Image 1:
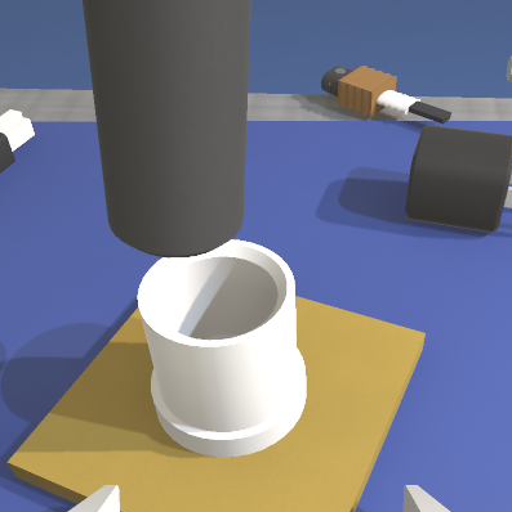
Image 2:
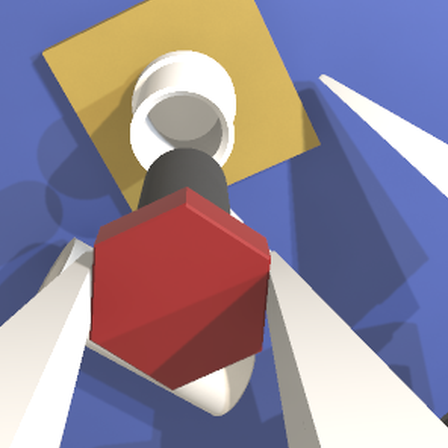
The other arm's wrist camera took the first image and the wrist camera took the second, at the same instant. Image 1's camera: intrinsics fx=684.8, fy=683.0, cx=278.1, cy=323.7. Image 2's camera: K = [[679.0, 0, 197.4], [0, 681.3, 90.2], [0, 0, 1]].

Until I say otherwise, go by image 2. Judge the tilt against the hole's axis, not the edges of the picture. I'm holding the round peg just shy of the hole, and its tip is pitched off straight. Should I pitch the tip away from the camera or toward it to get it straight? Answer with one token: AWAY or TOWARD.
TOWARD
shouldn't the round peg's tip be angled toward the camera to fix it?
yes
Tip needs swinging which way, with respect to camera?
Toward the camera.
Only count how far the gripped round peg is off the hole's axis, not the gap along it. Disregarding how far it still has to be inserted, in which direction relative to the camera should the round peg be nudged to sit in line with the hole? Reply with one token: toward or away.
toward
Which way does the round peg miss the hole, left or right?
right
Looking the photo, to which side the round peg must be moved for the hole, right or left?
Left
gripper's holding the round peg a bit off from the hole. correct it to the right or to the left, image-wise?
to the left
